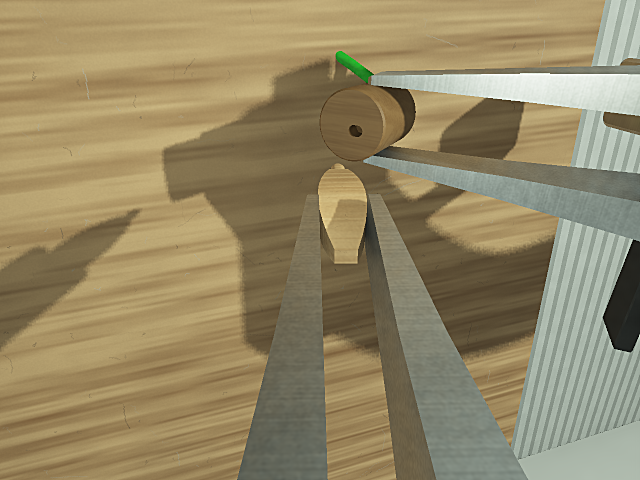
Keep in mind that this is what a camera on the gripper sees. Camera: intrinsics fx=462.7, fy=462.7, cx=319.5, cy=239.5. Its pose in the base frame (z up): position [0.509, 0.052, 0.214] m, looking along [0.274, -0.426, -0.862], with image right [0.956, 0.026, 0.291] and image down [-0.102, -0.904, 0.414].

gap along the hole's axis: 11 mm
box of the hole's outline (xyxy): [348, 125, 362, 137]

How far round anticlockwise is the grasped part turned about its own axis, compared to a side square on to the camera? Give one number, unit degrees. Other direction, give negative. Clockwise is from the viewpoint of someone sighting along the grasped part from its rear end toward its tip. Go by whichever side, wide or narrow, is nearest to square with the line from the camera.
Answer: -6
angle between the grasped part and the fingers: 0°
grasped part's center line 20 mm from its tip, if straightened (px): [305, 182]

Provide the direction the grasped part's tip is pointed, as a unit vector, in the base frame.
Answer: [0.26, 0.20, -0.94]
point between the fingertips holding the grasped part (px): [342, 218]

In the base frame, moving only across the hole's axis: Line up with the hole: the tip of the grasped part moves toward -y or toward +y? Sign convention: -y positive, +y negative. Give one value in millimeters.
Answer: -9

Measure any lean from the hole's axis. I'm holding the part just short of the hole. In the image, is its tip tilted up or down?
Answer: Up

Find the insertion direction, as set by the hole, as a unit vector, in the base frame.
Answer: [0.71, 0.00, -0.71]
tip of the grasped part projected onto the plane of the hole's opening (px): [351, 157]
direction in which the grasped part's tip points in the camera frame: [-0.02, -0.60, 0.80]

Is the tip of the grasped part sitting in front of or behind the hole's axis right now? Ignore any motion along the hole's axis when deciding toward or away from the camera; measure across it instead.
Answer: behind

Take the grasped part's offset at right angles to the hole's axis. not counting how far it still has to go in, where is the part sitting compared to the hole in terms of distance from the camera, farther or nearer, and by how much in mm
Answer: farther, 5 mm
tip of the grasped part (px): [337, 165]
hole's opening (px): [355, 131]

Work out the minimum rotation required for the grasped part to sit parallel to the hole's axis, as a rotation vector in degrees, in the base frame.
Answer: [-9, -29, -9]

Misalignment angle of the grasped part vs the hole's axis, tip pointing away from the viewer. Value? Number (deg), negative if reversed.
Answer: 20

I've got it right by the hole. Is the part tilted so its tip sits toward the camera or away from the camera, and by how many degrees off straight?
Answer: Tip away from the camera, 20°
